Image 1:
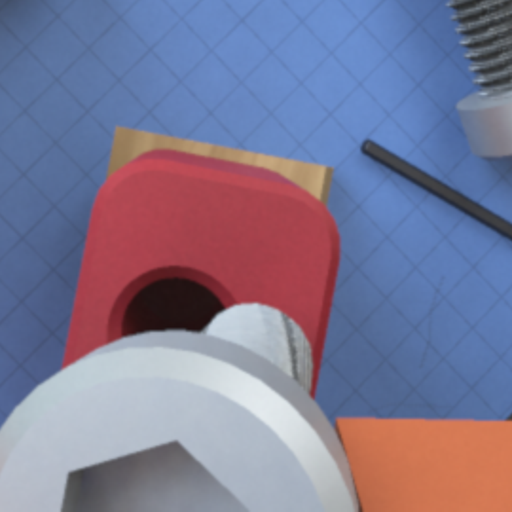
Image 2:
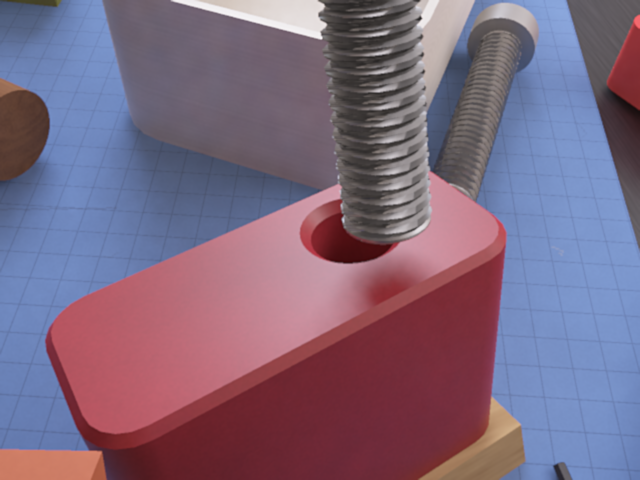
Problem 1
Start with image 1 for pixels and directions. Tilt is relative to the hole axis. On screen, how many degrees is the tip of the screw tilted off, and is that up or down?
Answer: 4°, down
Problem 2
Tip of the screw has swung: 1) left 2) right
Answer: 2
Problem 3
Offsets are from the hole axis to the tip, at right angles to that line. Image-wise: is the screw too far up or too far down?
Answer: Too far down
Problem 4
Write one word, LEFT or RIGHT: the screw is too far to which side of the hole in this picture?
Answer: RIGHT
